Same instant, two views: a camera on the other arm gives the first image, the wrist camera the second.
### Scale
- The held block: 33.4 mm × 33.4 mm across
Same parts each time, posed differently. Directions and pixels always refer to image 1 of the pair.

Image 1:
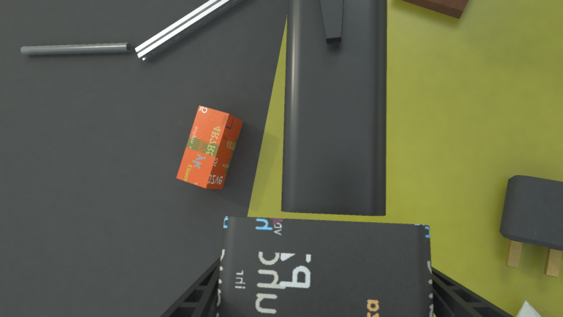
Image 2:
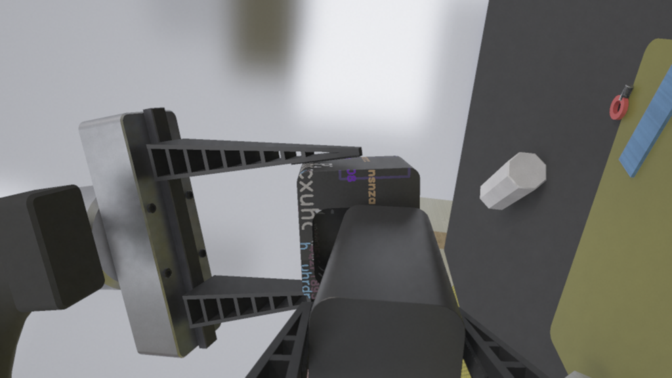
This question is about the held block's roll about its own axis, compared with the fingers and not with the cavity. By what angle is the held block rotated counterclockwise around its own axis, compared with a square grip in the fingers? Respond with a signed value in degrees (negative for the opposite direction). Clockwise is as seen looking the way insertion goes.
0
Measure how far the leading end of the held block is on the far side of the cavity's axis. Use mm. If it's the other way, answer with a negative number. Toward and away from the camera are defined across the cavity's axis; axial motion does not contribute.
11
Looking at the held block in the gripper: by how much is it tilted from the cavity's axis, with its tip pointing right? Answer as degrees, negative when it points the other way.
0
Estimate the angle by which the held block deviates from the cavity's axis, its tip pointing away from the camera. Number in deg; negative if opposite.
8
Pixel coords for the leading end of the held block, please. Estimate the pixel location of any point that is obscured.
x=333, y=211
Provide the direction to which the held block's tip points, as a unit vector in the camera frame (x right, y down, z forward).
[-0.03, 1.00, -0.08]

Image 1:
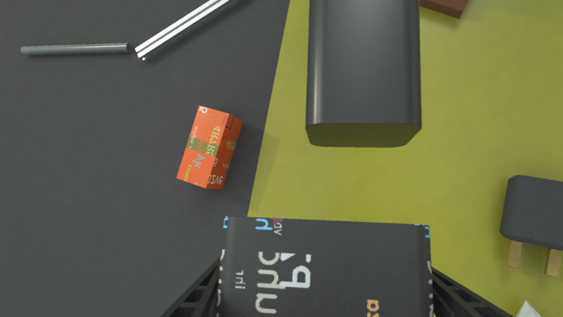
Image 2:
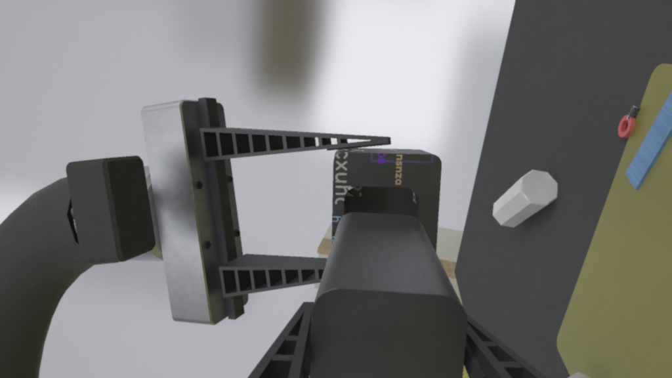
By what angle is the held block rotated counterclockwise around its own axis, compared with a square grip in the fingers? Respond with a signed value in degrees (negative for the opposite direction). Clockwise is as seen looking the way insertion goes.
-1
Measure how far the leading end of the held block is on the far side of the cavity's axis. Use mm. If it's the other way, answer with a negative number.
-3
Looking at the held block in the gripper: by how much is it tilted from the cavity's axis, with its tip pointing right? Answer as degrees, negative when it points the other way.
0
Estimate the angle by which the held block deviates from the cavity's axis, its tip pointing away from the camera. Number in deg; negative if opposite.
4
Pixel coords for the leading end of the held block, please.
x=359, y=137
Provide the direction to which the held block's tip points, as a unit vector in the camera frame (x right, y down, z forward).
[-0.04, 0.99, -0.16]

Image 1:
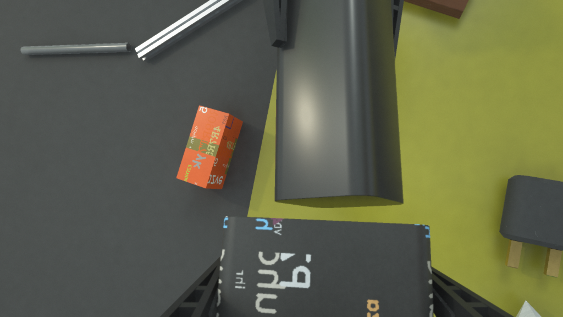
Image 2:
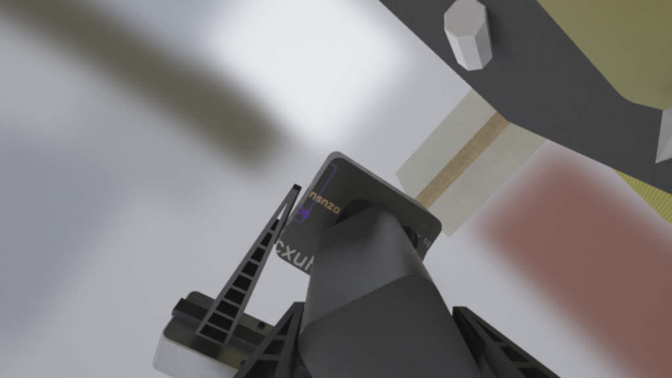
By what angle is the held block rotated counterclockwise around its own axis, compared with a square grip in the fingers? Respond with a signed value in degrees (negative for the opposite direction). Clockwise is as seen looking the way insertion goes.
29
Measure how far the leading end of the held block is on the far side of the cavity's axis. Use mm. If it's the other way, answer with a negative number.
0
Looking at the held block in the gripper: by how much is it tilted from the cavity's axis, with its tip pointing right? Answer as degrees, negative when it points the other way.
2
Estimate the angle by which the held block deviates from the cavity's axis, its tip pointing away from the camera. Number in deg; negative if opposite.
1
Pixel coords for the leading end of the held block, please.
x=339, y=202
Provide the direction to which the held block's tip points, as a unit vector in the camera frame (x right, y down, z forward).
[-0.01, 0.98, -0.21]

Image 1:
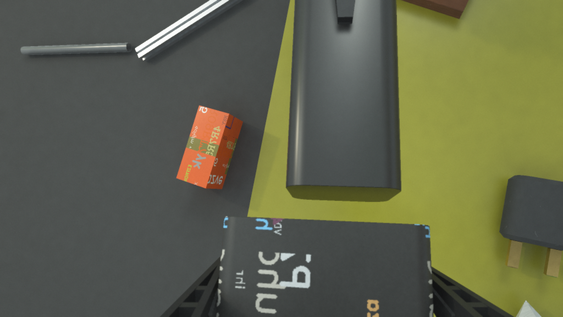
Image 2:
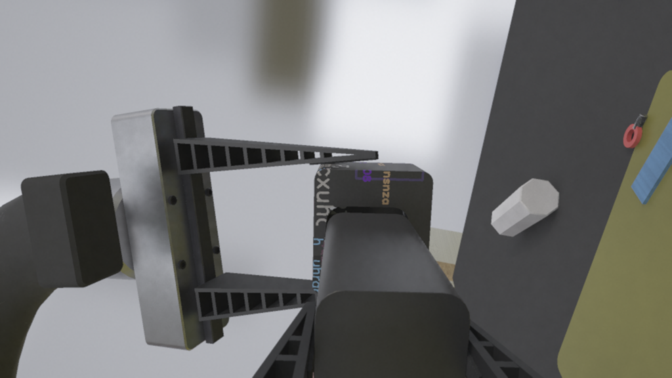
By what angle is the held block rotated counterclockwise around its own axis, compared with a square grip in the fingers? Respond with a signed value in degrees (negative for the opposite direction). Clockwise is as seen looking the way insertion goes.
0
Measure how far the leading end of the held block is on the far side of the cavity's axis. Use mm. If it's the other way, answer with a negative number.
0
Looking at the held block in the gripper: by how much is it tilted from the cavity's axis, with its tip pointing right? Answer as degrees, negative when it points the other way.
0
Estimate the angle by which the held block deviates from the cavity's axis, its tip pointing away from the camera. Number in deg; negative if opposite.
0
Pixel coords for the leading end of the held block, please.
x=340, y=194
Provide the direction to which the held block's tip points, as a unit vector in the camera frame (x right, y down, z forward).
[-0.05, 0.97, -0.23]

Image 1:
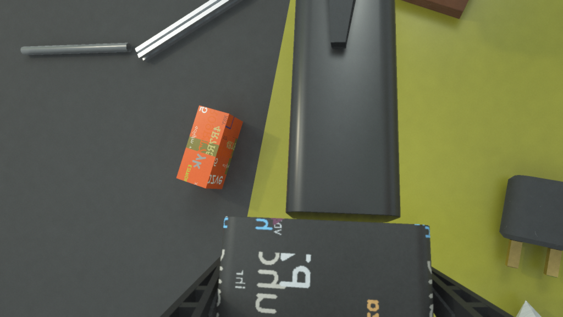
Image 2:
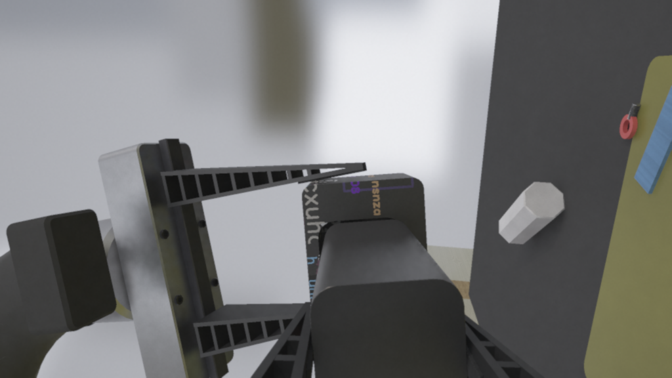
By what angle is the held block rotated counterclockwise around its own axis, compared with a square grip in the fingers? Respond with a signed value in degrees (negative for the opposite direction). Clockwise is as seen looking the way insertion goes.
6
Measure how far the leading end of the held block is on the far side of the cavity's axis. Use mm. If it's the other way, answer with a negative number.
2
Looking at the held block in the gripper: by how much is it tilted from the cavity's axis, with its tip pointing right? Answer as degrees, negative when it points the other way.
0
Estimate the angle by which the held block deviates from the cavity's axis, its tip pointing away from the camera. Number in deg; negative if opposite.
0
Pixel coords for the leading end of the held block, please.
x=340, y=217
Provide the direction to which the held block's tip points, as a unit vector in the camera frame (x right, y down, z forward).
[-0.05, 0.97, -0.23]
